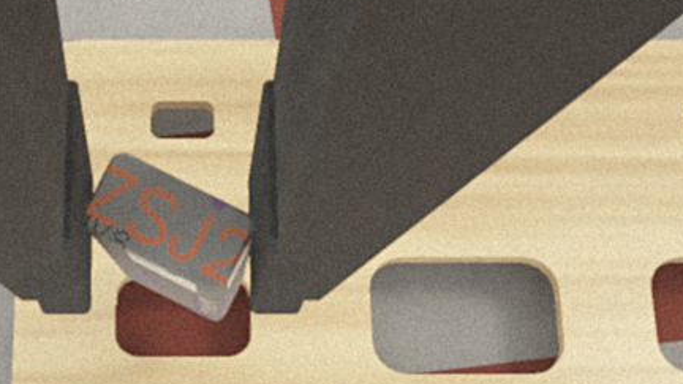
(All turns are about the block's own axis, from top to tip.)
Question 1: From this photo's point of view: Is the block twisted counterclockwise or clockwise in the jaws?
Clockwise

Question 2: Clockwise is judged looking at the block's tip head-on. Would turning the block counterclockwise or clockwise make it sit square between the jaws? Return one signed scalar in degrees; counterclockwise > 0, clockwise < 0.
-27

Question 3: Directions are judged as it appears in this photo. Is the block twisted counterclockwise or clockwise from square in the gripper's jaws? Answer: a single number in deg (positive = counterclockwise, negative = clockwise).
-27

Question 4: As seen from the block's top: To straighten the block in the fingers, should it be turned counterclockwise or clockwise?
Counterclockwise
